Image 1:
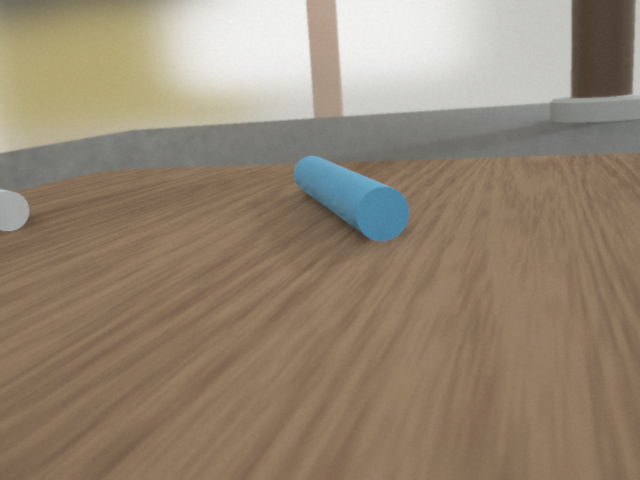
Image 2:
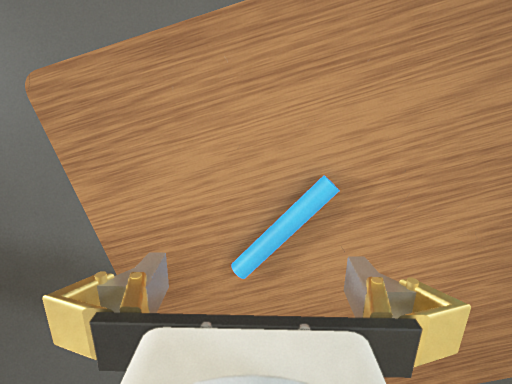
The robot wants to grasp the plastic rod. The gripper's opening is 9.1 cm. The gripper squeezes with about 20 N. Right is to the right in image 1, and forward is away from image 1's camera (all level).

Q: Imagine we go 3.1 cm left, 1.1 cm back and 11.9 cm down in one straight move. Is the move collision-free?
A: No
